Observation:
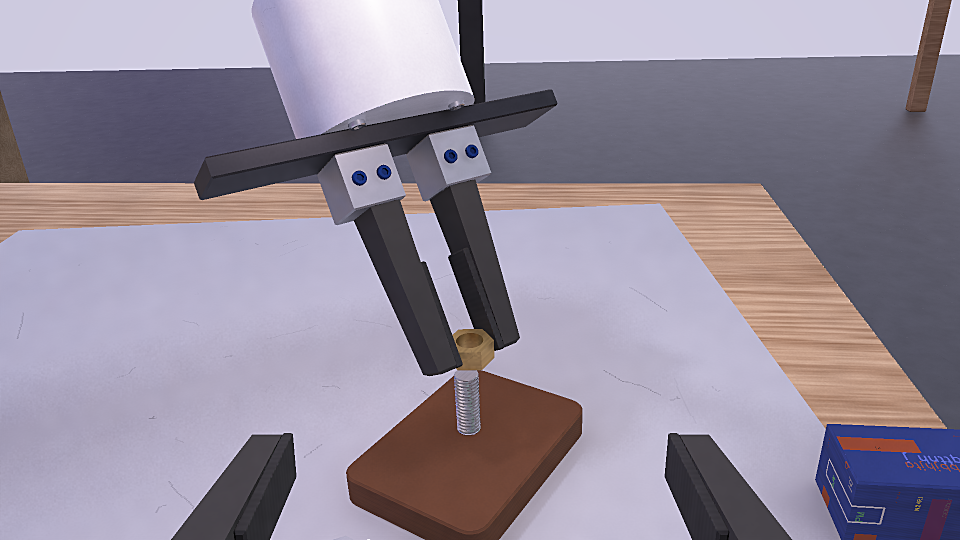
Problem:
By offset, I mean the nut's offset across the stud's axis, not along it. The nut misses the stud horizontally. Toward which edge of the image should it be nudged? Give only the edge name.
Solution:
left
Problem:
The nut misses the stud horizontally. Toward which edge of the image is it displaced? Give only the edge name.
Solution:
right
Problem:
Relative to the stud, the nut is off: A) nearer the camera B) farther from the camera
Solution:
A
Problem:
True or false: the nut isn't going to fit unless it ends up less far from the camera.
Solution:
False
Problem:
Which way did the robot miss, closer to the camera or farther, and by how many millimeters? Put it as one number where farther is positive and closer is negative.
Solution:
-2.6 mm
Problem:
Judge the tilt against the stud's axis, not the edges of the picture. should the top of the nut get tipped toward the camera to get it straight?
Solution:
no
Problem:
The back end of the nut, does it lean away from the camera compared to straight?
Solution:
No
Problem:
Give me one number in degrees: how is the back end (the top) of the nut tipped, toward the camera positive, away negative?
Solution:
+2.5°
